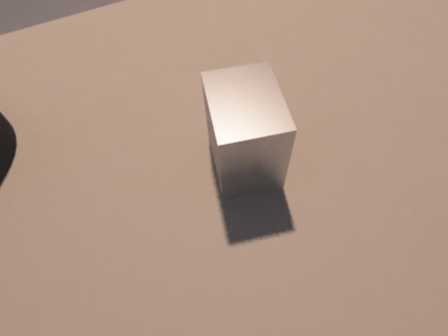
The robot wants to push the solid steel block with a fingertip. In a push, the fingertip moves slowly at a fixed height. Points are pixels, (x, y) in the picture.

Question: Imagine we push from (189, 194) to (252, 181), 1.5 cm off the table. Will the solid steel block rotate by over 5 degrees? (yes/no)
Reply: yes
